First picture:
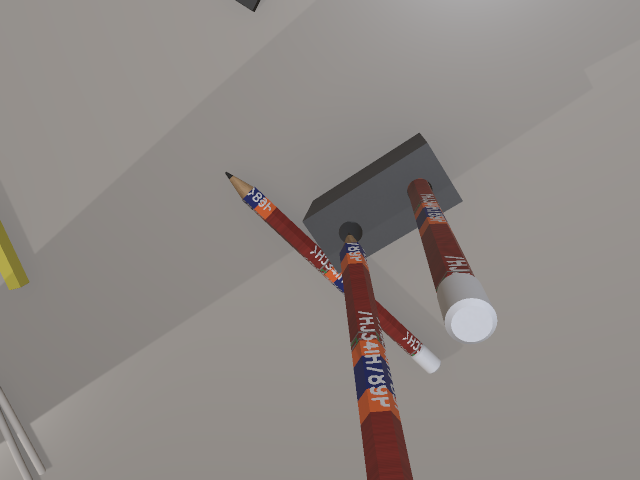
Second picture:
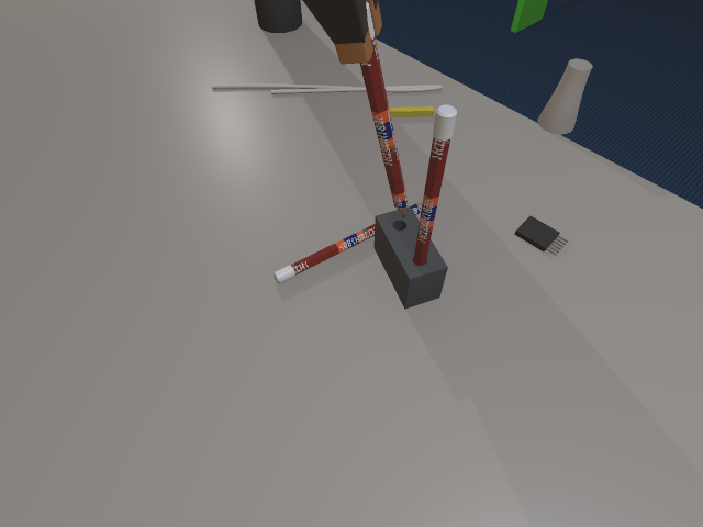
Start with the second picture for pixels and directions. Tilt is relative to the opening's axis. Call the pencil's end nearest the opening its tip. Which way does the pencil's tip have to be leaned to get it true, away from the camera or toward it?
Toward

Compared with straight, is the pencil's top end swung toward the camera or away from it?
The top end is swung toward the camera.

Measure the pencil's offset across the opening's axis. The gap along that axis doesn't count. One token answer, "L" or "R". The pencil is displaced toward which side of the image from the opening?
R

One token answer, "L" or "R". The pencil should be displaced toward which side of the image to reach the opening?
L

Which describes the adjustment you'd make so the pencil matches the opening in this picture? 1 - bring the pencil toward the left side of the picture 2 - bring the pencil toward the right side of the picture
1

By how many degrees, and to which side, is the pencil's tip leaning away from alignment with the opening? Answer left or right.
12 degrees, right

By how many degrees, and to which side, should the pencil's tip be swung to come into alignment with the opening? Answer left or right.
12 degrees, left

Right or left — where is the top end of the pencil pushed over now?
It is pushed over to the left.
